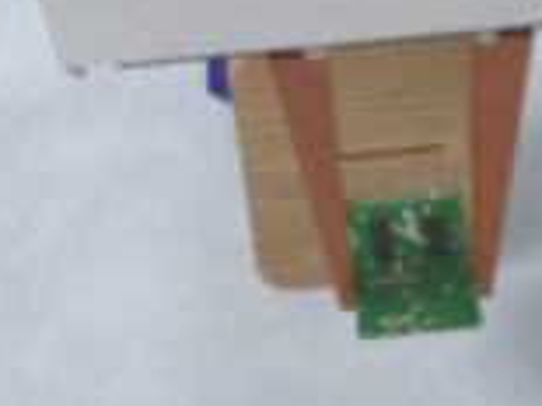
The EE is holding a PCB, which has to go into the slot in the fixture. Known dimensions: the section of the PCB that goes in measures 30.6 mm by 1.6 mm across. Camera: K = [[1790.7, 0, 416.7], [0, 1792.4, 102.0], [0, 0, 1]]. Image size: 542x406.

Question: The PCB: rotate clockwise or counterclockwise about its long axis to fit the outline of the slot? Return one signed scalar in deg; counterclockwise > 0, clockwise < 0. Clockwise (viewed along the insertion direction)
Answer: 0
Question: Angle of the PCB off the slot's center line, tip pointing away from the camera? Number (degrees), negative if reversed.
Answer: -3
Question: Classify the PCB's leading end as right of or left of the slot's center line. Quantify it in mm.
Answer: 2.6 mm right
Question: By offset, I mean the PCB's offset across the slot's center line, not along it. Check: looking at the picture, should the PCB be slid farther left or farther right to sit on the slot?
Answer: Farther left
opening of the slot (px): [387, 154]
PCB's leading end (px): [402, 194]
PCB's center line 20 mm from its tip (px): [409, 249]
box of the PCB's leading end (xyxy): [344, 186, 459, 203]
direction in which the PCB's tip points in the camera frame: [-0.10, -0.65, 0.75]
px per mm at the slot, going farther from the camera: 2.8
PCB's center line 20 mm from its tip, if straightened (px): [408, 246]
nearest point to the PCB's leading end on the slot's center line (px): [392, 199]
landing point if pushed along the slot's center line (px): [396, 150]
